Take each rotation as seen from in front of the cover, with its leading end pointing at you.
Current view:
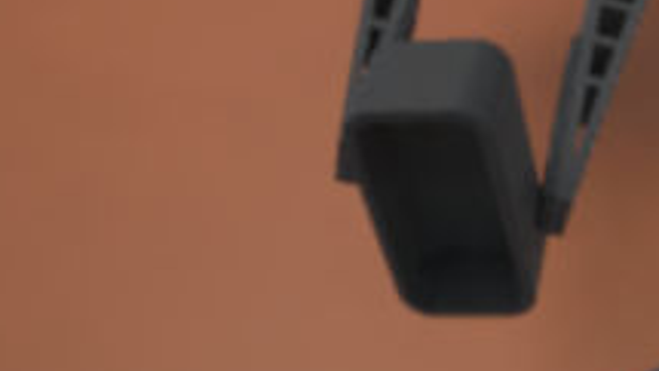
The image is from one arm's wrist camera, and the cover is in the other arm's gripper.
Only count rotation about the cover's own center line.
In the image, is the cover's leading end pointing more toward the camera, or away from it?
toward

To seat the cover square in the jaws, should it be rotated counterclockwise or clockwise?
clockwise
